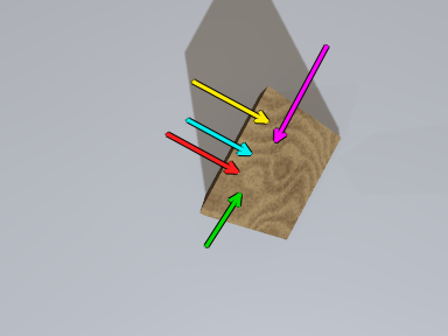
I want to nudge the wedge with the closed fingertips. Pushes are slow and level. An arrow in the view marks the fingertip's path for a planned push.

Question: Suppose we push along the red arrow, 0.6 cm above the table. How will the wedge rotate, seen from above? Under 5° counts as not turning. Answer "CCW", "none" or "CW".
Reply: CCW
